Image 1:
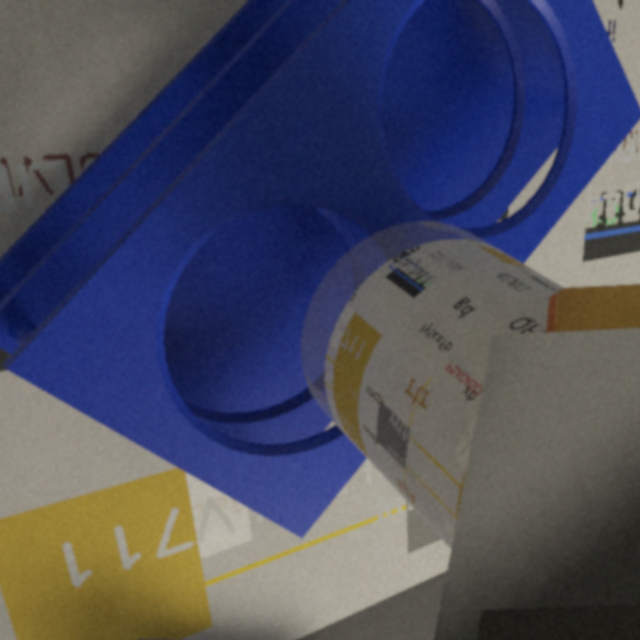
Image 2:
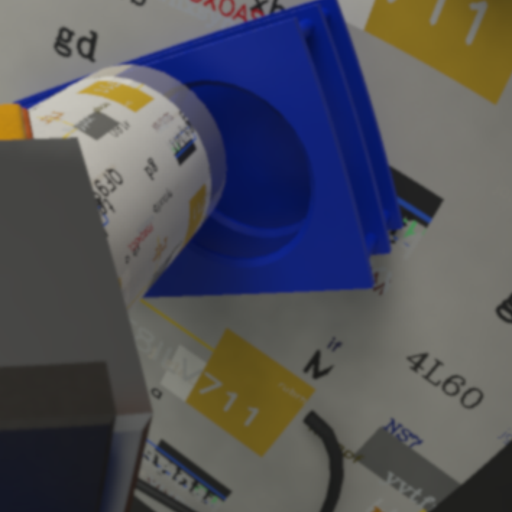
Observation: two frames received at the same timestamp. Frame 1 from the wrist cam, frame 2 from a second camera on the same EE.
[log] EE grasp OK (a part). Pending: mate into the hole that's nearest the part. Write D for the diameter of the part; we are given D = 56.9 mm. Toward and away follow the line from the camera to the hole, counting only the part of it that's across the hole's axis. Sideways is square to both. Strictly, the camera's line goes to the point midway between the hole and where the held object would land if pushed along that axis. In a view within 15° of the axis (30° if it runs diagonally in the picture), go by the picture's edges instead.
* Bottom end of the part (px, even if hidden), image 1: (410, 332)
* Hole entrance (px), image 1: (298, 333)
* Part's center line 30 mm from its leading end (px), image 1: (474, 383)
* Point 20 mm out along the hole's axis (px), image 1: (342, 361)
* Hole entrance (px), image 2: (220, 178)
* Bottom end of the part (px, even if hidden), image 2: (141, 152)
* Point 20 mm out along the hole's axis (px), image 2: (190, 204)
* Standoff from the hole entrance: 11 mm
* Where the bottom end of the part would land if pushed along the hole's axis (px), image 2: (159, 139)
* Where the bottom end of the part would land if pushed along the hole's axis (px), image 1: (385, 319)

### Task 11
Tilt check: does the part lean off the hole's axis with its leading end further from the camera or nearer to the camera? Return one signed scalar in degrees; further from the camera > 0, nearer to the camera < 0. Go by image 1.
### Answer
2.3

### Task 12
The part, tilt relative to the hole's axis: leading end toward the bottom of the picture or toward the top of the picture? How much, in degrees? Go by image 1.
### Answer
Up, 6.8°

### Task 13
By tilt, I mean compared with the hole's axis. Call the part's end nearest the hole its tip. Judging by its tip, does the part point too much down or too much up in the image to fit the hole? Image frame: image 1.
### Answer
up

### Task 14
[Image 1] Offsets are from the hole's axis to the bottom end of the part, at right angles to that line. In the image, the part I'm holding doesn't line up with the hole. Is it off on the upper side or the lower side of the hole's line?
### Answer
upper

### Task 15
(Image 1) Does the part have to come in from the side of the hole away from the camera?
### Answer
Yes
